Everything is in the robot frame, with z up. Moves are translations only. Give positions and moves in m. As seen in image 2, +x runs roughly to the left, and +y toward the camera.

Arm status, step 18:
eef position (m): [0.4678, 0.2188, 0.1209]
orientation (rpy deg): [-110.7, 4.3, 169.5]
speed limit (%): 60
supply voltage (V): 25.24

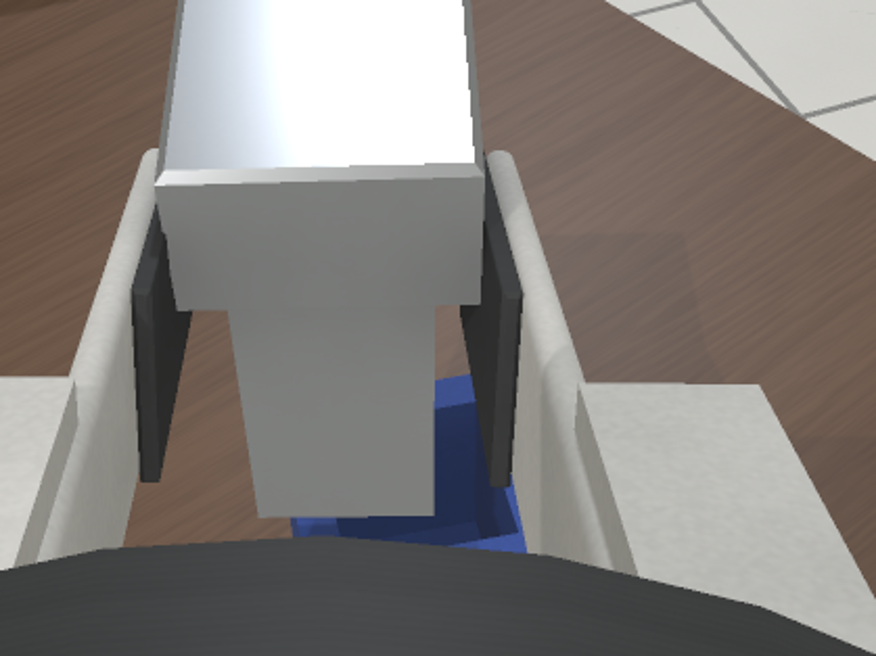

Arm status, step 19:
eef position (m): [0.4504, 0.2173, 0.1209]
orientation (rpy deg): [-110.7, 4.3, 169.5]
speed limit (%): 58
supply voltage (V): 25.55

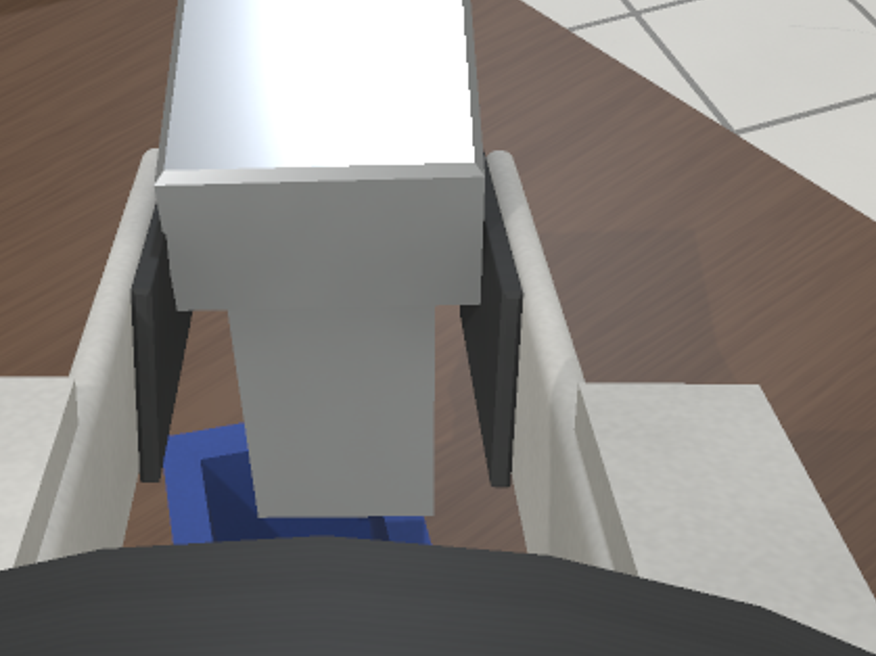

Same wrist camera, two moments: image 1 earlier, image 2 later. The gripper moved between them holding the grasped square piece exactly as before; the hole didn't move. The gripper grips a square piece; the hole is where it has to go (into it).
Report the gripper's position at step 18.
[0.4678, 0.2188, 0.1209]

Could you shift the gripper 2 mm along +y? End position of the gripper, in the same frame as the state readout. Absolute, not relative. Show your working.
Now at [0.4504, 0.2173, 0.1209]
Move by [0.0000, 0.0020, 0.0000]
x: 0.4504 + 0.0000 = 0.4504
y: 0.2173 + 0.0020 = 0.2193
z: 0.1209 + 0.0000 = 0.1209
=> [0.4504, 0.2193, 0.1209]
